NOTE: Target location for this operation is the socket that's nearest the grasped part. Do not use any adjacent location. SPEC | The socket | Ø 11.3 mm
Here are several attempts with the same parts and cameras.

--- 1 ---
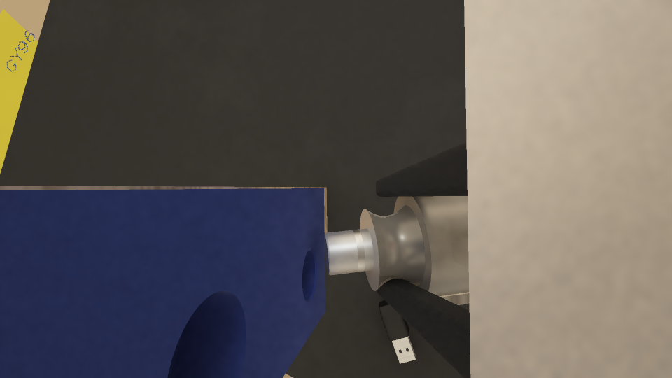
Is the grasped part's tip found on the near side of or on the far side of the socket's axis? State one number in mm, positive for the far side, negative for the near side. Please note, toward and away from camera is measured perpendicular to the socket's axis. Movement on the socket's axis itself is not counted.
1.8
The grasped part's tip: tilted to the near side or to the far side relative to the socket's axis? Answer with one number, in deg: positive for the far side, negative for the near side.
-18
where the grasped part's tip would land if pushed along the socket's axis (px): (313, 253)

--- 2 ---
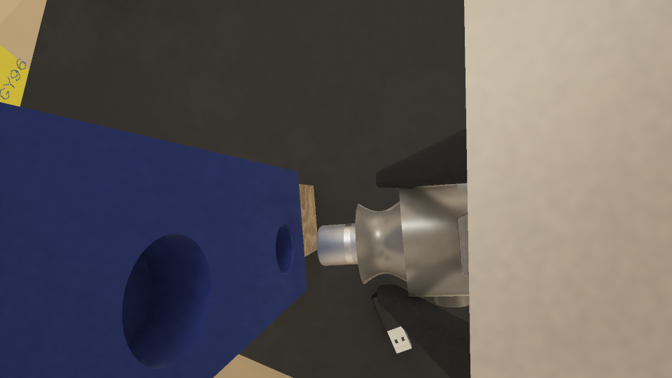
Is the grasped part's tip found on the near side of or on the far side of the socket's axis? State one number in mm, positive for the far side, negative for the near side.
5.3
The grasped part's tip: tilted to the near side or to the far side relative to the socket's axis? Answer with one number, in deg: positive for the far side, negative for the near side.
0
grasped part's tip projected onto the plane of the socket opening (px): (293, 247)

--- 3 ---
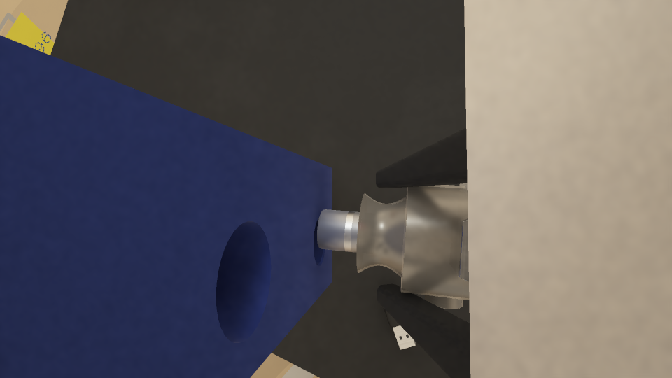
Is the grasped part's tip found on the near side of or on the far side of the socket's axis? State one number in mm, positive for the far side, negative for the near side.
-0.5
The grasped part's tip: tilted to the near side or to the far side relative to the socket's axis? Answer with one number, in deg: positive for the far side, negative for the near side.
-1
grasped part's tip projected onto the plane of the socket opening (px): (319, 228)

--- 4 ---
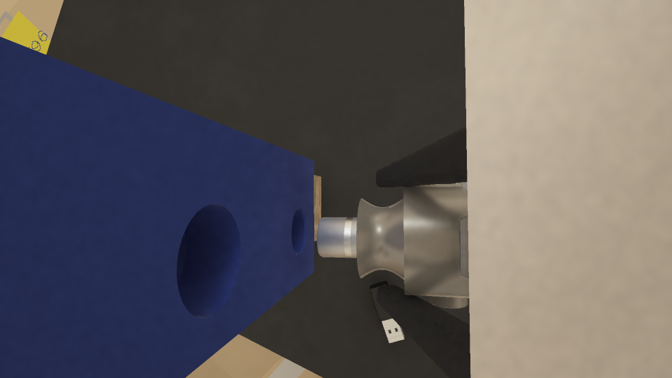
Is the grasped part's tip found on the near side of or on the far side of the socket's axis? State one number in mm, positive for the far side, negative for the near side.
-0.8
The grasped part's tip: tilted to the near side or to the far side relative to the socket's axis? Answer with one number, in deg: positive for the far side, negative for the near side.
0
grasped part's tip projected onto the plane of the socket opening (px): (298, 236)

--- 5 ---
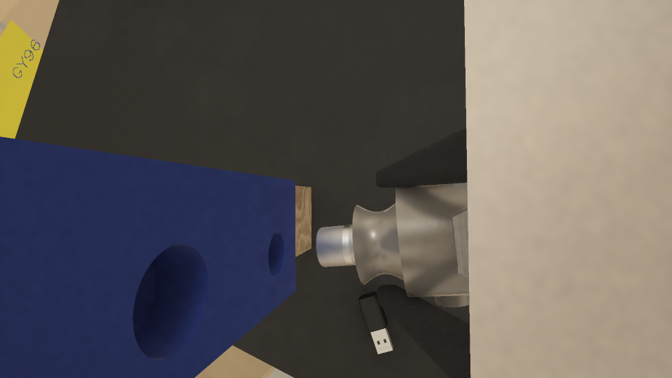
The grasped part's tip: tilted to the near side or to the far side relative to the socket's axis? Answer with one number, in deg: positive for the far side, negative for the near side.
4
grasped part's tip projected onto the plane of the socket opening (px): (278, 246)
